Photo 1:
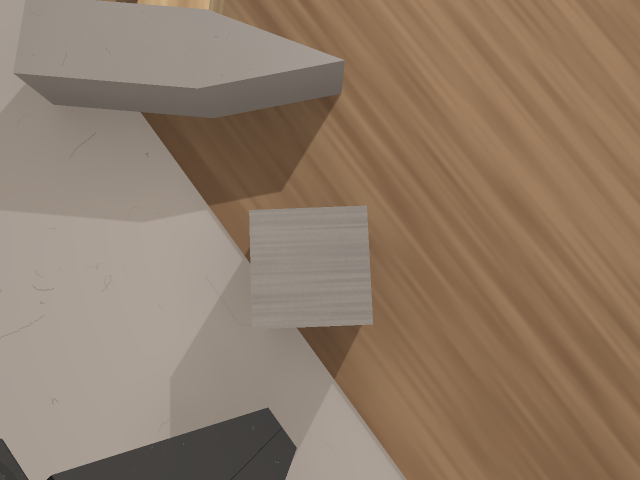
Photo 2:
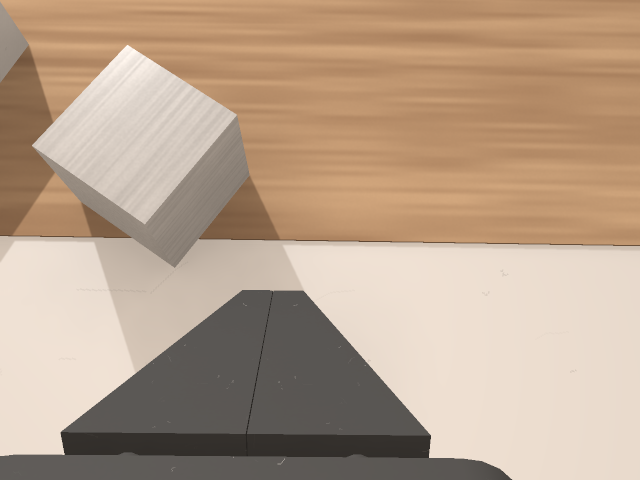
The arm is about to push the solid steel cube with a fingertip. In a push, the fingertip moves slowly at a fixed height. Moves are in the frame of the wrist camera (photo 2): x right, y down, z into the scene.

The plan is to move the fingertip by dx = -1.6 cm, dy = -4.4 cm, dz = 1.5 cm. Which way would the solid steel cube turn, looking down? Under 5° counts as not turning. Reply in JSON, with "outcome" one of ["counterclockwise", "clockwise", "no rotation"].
{"outcome": "counterclockwise"}

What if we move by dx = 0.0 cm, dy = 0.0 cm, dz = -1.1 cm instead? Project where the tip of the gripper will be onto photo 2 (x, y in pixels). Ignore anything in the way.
(270, 318)
